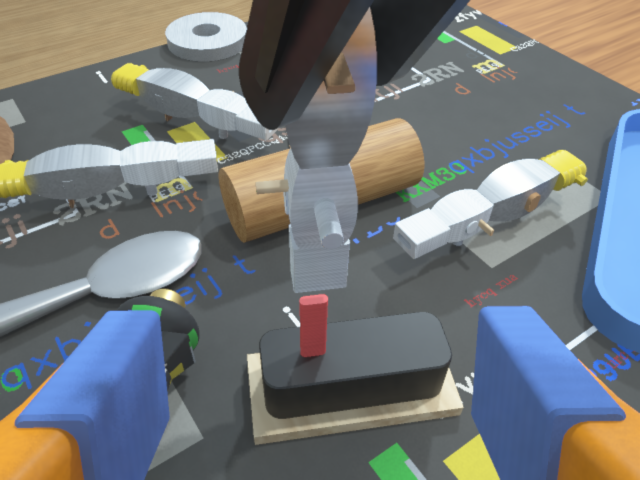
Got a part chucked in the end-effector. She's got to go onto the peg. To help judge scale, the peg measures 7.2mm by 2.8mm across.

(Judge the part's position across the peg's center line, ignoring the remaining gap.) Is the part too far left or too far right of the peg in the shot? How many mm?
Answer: Right, 1 mm
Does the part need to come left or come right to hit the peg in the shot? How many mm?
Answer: Left, 1 mm
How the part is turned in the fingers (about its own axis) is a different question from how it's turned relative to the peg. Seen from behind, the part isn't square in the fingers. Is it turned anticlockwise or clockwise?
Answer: clockwise
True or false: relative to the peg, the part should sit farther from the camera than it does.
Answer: True
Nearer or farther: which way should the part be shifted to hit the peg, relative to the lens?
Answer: Farther
